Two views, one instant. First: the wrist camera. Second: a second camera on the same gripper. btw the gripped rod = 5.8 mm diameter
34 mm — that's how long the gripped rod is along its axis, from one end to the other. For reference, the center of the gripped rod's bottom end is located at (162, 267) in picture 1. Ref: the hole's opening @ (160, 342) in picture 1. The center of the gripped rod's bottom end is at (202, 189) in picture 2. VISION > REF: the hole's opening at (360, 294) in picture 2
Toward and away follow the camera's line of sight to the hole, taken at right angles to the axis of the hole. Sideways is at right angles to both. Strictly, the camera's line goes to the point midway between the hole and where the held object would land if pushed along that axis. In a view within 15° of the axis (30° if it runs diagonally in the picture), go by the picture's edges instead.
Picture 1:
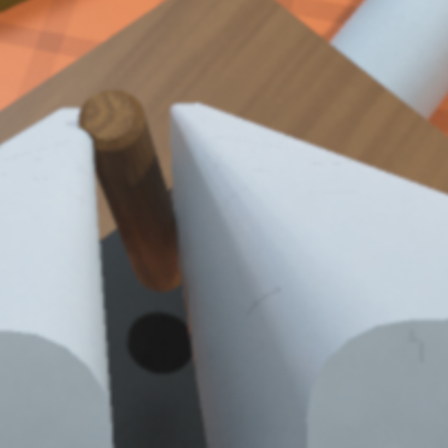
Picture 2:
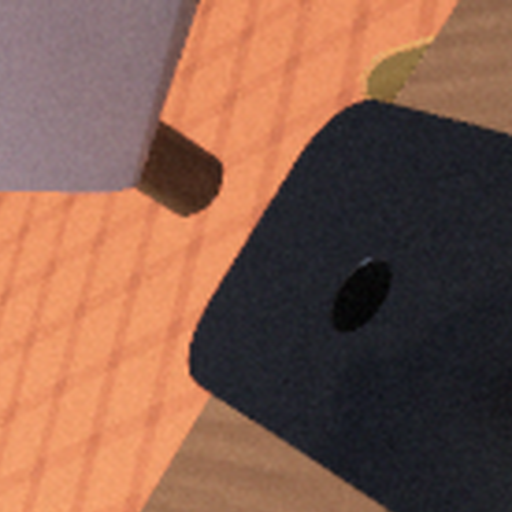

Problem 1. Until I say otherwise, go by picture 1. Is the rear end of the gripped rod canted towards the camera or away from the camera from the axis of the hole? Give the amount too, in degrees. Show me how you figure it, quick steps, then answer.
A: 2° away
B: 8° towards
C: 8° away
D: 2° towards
Leading end at (162, 267)
30 mm back along its center line: (117, 137)
If it were straight, that would be at (165, 94)
The difference has a component of 40.4 px towards the camera
At about 9.4 px/mm, that's 40.4 / 9.4 = 4.3 mm
Its rear end leans asin(4.3 / 30) = 8° that way, so its leading end points away from the camera
=> B
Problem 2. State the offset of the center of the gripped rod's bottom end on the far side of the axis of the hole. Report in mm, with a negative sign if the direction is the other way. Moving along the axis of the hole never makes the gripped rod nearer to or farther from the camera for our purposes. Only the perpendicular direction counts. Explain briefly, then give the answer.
Picture 1: leading end at (162, 267), hole at (160, 342)
Picture 2: leading end at (202, 189), hole at (360, 294)
Let g be the gap along the axis, d the offset away from picture 1's camera, and s the offset to the right in picture 1
s ≈ 0.0 mm
In picture 1 it looks 7.5 mm out along the axis: 0.45 g + 0.89 d = 7.5
In picture 2 it looks 15.1 mm out along the axis: 0.86 g + 0.31 d + 0.4 s = 15.1
Solving: g = 17.8 mm, d = -0.6 mm
=> -0.6
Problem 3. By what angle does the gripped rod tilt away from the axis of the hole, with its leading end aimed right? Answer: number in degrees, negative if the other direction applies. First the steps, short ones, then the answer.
Leading end at (162, 267)
30 mm back along its center line: (117, 137)
If it were straight, that would be at (165, 94)
The difference has a component of 46.8 px left
At about 11.54 px/mm, that's 46.8 / 11.54 = 4.1 mm
Its rear end leans asin(4.1 / 30) = 8° that way, so its leading end points right
=> 8
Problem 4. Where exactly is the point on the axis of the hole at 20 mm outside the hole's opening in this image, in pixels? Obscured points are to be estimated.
(162, 251)
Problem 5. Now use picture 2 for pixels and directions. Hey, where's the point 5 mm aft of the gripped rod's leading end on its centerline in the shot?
(158, 161)
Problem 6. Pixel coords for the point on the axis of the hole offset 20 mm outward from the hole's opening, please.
(175, 178)
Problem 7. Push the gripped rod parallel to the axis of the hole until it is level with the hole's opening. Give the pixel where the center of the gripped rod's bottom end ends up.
(363, 292)
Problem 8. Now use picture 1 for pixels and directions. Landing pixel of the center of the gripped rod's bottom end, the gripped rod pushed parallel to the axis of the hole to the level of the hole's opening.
(160, 345)
